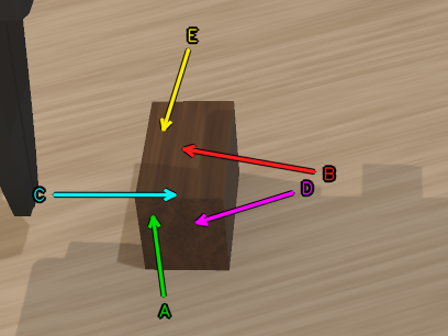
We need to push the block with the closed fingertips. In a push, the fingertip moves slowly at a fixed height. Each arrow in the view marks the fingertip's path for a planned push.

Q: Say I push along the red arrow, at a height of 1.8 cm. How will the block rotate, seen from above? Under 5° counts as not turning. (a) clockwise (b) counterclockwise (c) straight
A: b
